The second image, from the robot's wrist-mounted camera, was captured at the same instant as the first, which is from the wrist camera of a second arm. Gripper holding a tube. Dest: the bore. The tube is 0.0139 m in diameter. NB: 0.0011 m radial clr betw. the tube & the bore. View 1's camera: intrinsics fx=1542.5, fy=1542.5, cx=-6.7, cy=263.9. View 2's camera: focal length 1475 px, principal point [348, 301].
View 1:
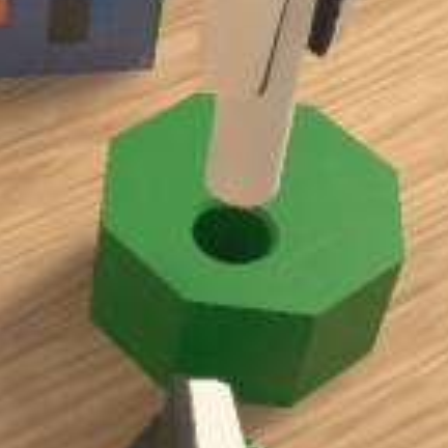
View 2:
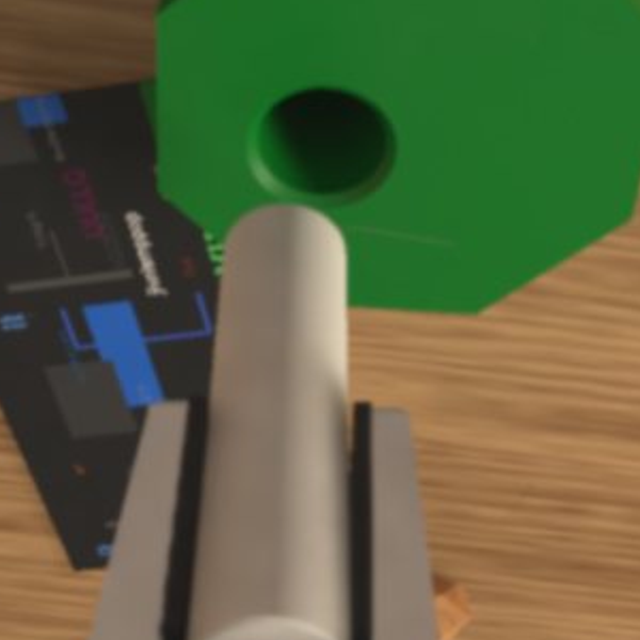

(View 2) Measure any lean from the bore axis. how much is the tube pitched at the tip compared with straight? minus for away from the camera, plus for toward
-3°
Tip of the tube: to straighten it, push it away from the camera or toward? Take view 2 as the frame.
Toward
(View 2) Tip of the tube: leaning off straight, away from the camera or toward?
Away
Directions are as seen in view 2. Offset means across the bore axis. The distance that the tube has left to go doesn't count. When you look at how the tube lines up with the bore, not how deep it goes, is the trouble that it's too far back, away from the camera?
Yes
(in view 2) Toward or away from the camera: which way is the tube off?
Away from the camera
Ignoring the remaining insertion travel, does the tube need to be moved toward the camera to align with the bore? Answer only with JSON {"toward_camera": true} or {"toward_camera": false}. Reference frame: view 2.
{"toward_camera": true}
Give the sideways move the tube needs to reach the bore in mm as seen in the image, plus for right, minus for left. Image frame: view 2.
+3.8 mm
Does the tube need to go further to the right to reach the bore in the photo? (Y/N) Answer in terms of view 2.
Y
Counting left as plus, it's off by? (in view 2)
3.8 mm
